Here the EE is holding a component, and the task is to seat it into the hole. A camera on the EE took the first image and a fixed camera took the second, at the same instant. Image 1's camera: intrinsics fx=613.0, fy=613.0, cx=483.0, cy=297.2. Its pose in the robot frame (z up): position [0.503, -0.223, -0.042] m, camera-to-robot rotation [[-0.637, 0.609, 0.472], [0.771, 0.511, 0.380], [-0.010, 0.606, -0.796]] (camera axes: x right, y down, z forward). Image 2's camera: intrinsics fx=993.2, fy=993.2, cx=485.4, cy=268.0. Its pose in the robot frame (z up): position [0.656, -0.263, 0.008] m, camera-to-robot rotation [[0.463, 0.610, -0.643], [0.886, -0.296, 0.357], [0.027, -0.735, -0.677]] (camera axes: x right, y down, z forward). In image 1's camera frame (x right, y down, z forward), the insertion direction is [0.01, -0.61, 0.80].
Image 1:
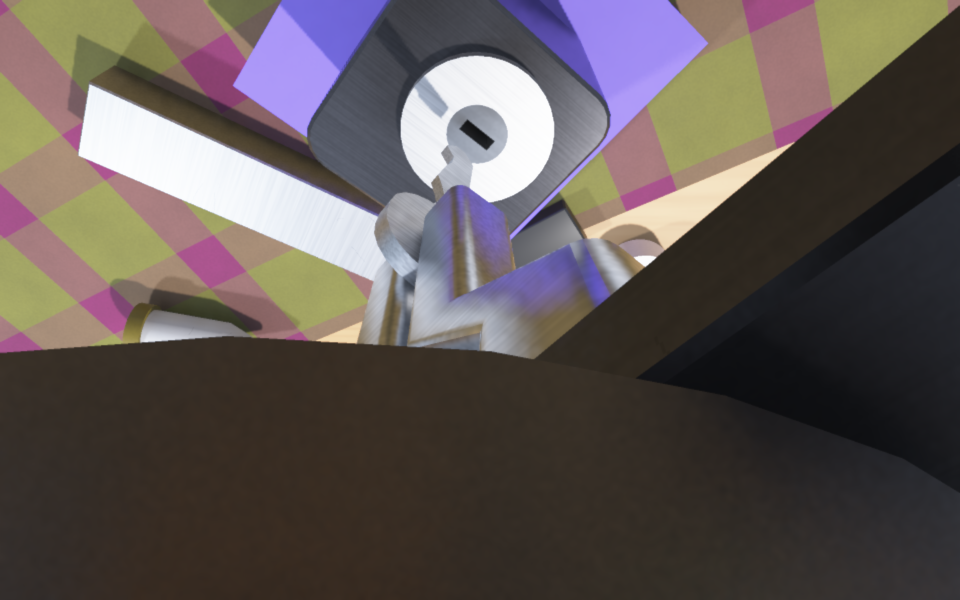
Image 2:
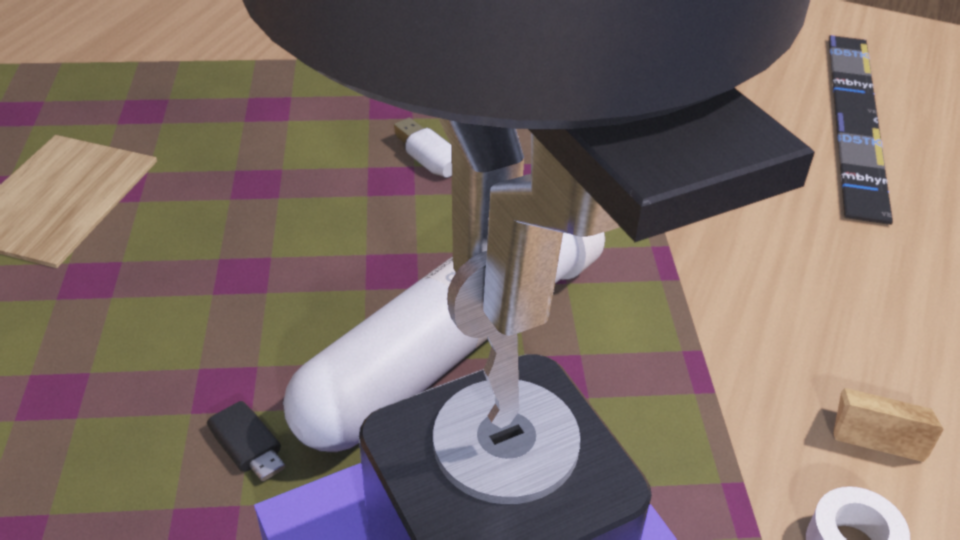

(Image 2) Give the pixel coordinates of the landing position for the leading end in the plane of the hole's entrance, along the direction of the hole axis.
[501, 447]

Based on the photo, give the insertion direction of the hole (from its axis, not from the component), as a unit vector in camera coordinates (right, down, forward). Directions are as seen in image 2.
[-0.03, 0.74, 0.68]

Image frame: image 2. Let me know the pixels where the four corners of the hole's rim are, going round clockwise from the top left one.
[488, 436], [518, 424], [524, 433], [494, 445]

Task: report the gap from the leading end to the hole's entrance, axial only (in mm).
8.4 mm

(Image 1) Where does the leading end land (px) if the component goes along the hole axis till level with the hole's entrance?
[459, 136]

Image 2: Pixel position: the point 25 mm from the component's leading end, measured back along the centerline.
[499, 340]

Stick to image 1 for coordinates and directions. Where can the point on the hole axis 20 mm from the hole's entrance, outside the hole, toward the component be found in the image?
[475, 179]

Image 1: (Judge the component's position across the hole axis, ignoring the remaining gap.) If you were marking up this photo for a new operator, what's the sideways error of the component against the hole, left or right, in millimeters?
Left, 3.6 mm

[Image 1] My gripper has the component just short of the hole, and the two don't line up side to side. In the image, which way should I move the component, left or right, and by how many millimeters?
Right, 3.6 mm

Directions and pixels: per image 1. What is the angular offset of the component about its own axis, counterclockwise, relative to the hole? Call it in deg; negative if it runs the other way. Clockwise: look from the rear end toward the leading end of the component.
0

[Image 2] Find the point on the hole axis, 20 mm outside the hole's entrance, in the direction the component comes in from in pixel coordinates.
[510, 372]

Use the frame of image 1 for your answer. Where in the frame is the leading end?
[457, 153]

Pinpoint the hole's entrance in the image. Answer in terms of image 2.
[506, 434]

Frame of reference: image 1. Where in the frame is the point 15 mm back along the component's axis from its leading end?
[450, 184]

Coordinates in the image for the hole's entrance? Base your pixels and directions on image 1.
[477, 135]

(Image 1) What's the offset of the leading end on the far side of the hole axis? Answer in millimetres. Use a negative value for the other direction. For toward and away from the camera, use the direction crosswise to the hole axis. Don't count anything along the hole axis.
0.6

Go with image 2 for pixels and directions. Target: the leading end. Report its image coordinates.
[502, 422]

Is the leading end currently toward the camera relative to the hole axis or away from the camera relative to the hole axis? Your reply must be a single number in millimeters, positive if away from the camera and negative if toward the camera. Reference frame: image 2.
-3.5

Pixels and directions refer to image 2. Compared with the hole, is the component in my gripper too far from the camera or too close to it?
It's too close to the camera.

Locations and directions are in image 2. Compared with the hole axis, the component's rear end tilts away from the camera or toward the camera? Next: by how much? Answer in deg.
Toward, 1°
